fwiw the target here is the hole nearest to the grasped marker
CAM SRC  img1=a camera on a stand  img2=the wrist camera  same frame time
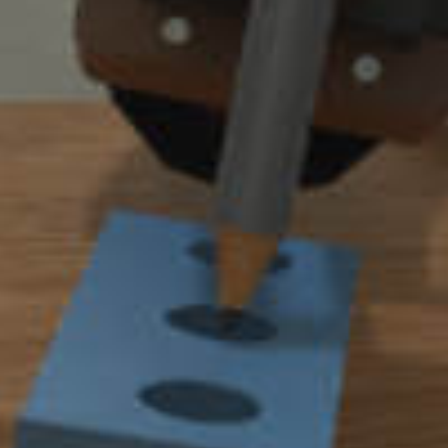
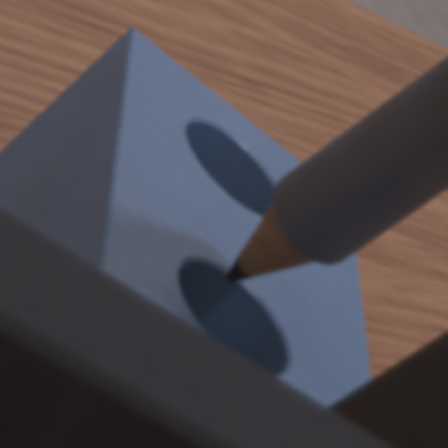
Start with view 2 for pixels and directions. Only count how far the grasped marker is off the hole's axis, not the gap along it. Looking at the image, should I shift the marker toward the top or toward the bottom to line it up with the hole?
Shift it toward the bottom of the image.
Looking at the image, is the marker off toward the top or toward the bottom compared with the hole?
It's off toward the top of the image.
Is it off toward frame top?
Yes
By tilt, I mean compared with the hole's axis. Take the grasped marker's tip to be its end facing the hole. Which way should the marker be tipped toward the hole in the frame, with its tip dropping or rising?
dropping
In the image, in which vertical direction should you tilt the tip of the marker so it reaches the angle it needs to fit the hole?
Down
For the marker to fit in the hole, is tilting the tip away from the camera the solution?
No
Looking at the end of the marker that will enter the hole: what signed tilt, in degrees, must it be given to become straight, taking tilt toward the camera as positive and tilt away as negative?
19.3°
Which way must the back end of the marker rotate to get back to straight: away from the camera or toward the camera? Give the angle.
Away from the camera, 19.3°
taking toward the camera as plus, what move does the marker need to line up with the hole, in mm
+5.1 mm
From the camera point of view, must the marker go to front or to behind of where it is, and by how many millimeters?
To front, 5.1 mm
